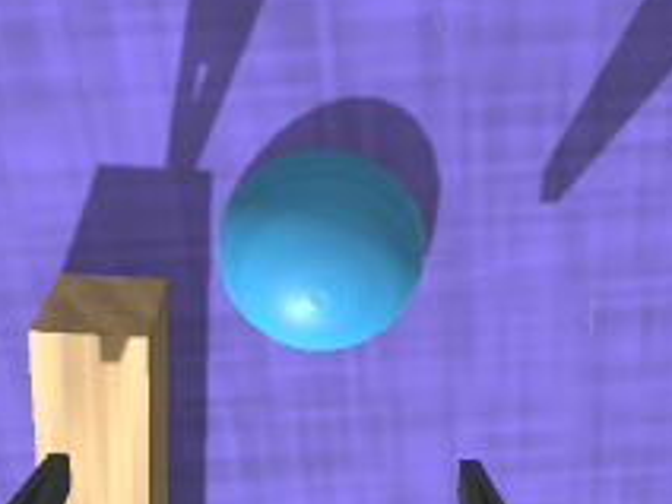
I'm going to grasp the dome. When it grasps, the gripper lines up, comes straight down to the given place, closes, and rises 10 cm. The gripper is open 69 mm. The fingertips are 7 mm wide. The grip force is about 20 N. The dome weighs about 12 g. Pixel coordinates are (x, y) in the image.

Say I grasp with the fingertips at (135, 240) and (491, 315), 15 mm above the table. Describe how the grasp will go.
It slips out of the fingers as they lift.
